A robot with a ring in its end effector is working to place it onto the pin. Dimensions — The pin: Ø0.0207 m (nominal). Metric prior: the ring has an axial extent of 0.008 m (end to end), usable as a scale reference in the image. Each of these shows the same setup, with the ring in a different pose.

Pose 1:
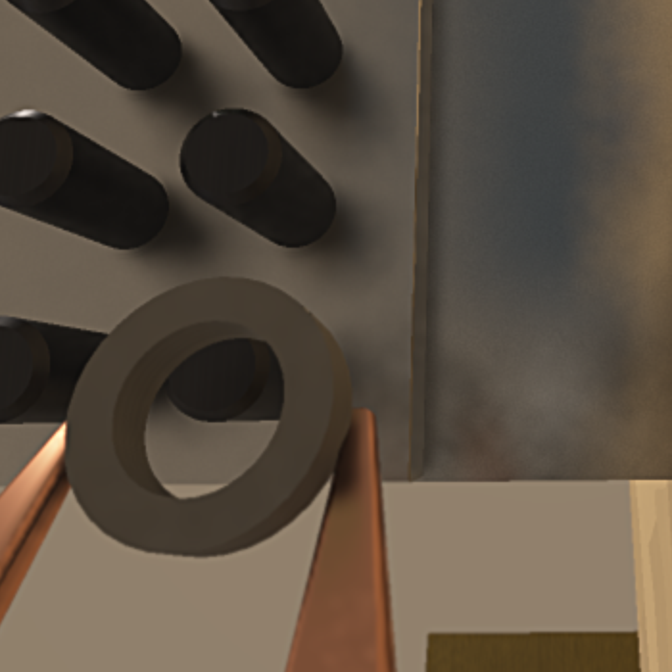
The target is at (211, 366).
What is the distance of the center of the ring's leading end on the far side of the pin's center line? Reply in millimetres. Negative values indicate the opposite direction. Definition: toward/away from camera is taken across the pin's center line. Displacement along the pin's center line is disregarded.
-16.0

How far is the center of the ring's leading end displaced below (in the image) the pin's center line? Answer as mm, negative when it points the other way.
8.3
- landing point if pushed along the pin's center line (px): (289, 416)

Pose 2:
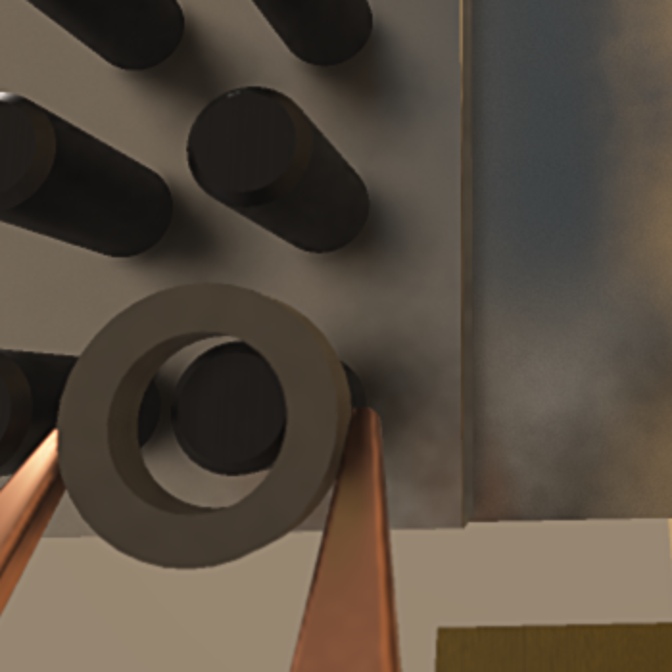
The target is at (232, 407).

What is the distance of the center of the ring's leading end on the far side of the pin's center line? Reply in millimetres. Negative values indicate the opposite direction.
1.1

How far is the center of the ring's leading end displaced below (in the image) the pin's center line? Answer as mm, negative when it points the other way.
1.9
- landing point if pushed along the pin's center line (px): (224, 420)

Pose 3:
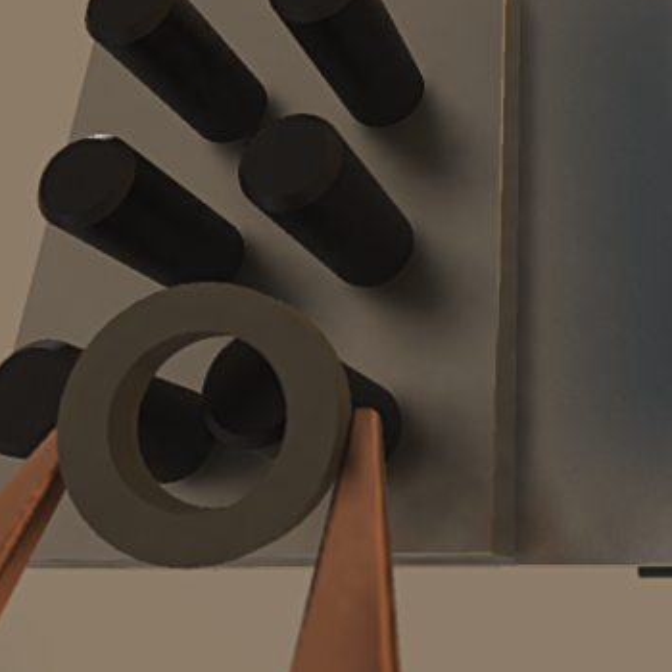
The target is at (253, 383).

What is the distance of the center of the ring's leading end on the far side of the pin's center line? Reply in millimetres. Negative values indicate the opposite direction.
-2.6

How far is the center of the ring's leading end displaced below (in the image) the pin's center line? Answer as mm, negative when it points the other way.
6.8
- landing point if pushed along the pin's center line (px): (246, 428)

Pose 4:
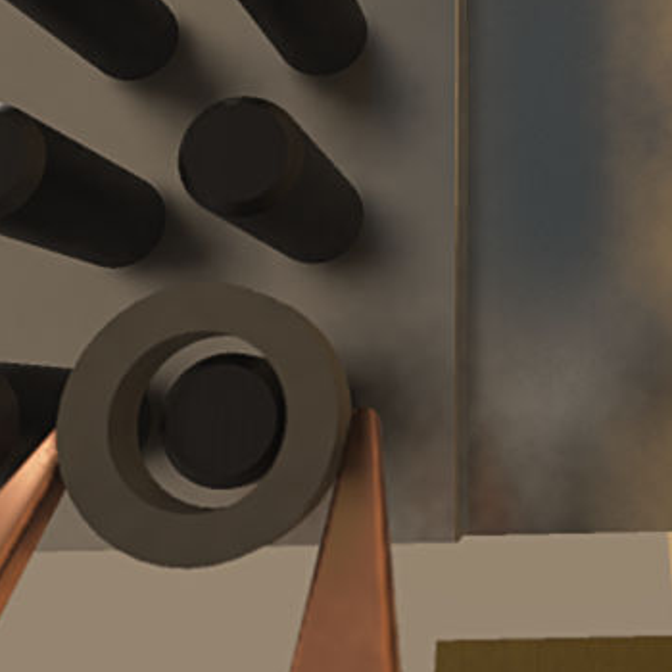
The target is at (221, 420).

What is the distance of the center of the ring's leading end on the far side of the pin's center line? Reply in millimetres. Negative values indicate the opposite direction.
0.0

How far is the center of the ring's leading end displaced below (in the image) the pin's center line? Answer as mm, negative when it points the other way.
0.0
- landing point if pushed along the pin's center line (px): (221, 420)

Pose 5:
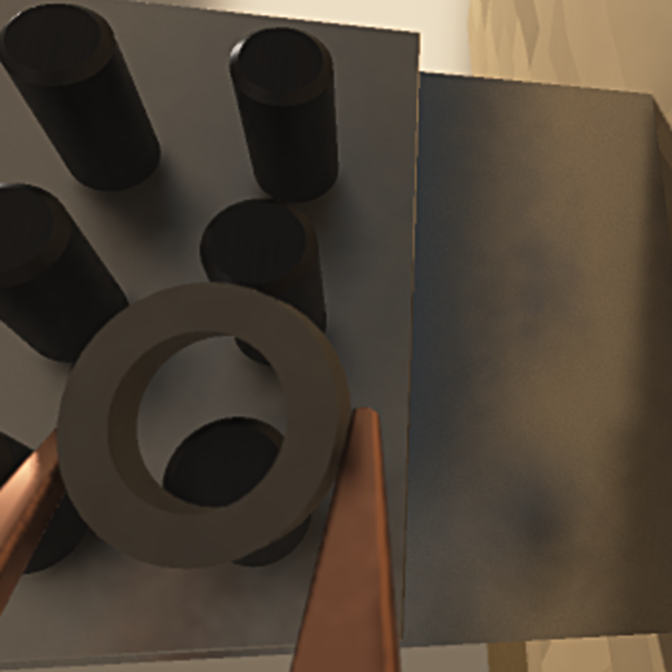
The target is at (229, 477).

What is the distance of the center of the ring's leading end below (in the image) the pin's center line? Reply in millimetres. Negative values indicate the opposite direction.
-6.3
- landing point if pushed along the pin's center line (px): (232, 437)

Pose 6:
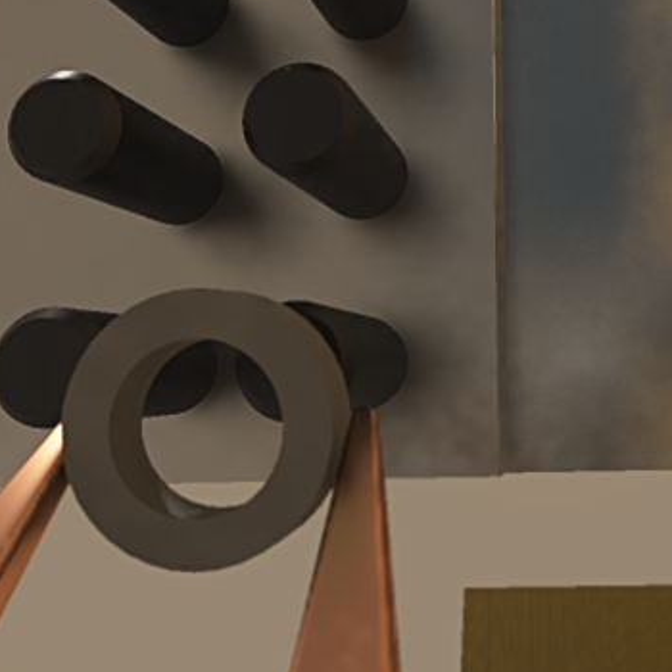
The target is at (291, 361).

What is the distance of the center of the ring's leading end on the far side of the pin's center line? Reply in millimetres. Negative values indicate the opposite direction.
6.5

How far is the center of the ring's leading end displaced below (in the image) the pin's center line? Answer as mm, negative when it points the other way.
8.7
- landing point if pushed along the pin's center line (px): (253, 416)
